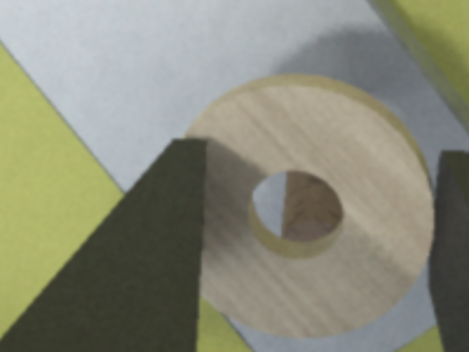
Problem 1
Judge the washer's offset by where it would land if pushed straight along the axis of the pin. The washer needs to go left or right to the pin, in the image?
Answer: Right
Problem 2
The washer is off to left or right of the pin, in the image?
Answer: Left
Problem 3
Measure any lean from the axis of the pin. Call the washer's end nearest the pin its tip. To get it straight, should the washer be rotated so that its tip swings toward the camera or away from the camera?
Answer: Away from the camera
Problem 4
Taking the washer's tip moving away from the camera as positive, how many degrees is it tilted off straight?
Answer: -2°
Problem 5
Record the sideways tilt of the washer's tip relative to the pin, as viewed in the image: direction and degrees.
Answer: Right, 4°
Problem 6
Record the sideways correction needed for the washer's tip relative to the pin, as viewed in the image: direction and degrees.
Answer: Left, 4°
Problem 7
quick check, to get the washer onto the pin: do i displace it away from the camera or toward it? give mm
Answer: away from the camera, 12 mm
